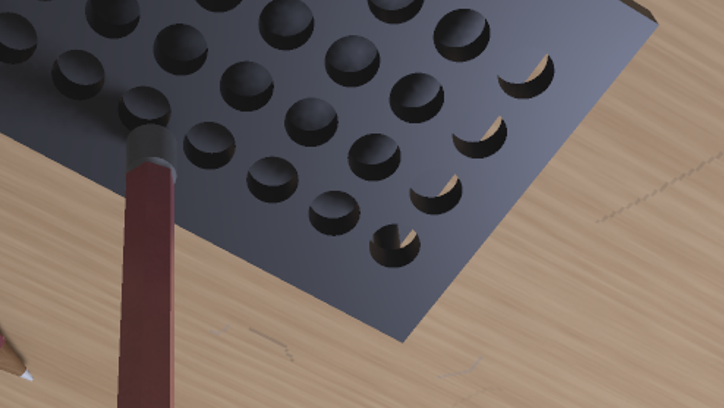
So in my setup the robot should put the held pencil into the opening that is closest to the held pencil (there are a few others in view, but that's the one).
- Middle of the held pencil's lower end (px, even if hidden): (151, 139)
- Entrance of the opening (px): (144, 110)
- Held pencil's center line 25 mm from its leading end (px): (149, 248)
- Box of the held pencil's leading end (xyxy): [132, 124, 170, 154]
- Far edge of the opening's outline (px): (139, 134)
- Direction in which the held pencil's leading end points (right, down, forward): [0.00, -0.74, 0.68]
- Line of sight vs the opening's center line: 24.7 degrees
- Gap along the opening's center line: 3 mm
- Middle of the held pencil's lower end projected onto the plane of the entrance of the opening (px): (153, 132)
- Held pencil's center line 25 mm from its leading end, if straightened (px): (135, 213)
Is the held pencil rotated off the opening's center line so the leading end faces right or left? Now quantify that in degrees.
7.5 degrees left
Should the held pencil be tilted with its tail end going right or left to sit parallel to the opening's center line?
Left
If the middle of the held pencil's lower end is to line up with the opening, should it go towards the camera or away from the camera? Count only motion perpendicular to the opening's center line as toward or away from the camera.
Towards
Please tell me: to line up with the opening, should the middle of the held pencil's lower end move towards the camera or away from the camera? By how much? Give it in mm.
3 mm towards
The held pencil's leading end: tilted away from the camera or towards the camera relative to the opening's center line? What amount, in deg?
13.7 degrees towards
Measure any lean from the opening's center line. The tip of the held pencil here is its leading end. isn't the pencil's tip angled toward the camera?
yes
